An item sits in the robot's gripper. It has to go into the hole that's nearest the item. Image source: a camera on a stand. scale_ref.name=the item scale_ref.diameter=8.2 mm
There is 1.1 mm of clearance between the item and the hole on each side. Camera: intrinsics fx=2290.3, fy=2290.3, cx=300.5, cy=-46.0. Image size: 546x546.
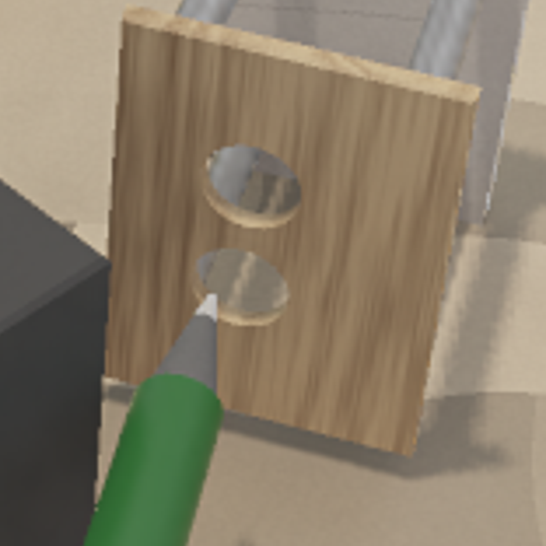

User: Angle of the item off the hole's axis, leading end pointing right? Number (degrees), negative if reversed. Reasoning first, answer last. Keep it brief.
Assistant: Leading end at (212, 297)
20 mm back along its center line: (163, 455)
If it were straight, that would be at (147, 451)
The difference has a component of 16.5 px right
At about 11.67 px/mm, that's 16.5 / 11.67 = 1.4 mm
Its back end leans asin(1.4 / 20) = 4° that way, so its leading end points left
So: -4
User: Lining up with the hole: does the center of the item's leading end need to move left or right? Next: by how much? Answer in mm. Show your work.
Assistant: Leading end at (212, 297), hole at (250, 187)
Gap along the axis ≈ 15.9 mm
Pushed straight in, it lands at (257, 189)
Its miss has a component of 6.7 px right
Scale that way ≈ 10.17 px/mm
Offset = 6.7 / 10.17 = 0.7 mm
So: left, 0.7 mm
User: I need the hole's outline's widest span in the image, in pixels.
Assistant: 105 px
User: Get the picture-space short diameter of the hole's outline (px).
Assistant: 77 px
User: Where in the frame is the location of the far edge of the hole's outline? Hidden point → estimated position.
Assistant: (236, 222)
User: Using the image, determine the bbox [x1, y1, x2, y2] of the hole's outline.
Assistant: [200, 145, 301, 228]
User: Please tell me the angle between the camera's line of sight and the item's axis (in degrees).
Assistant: 45°
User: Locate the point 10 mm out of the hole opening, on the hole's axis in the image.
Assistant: (222, 253)
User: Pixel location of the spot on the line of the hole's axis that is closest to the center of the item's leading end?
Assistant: (205, 295)
